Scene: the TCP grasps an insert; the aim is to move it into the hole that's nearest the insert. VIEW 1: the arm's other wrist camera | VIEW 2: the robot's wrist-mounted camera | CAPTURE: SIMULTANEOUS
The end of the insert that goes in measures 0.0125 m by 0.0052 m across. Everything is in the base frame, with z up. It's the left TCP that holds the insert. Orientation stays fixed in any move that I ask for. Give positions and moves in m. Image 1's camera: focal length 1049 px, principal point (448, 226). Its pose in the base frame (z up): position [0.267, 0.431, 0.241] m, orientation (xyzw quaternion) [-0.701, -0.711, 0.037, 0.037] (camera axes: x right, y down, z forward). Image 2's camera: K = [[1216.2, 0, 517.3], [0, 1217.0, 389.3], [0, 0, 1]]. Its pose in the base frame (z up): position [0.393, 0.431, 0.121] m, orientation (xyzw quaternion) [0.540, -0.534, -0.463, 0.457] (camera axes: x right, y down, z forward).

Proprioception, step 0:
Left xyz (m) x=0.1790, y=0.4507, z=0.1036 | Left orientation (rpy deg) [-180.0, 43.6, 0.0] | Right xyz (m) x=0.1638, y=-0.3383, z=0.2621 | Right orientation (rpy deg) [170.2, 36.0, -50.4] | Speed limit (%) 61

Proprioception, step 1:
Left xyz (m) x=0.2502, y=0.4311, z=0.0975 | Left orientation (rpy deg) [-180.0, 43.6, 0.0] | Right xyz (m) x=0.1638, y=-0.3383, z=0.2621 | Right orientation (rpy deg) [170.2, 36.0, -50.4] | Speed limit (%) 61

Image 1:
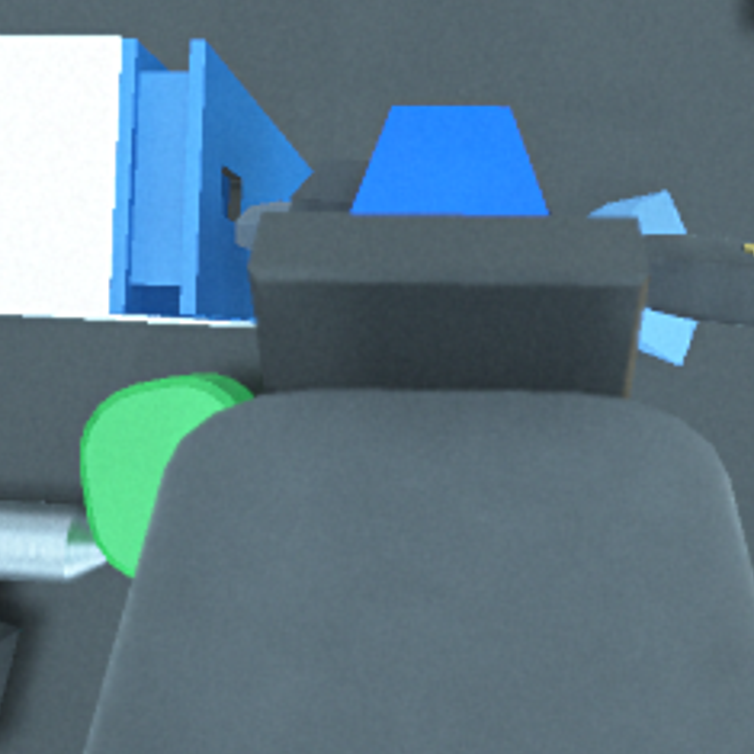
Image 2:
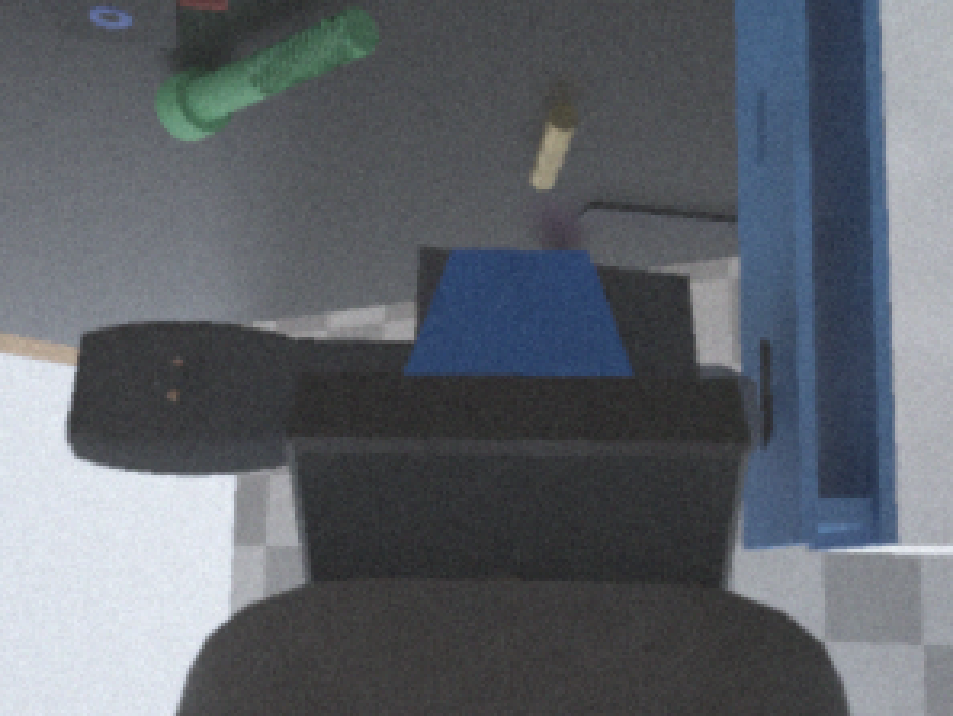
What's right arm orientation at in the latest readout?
[170.2, 36.0, -50.4]

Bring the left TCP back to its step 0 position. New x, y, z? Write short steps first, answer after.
Now at x=0.2502, y=0.4311, z=0.0975
Move by x=-0.0712, y=0.0196, z=0.0061
x: 0.2502 - 0.0712 = 0.1790
y: 0.4311 + 0.0196 = 0.4507
z: 0.0975 + 0.0061 = 0.1036
Answer: x=0.1790, y=0.4507, z=0.1036
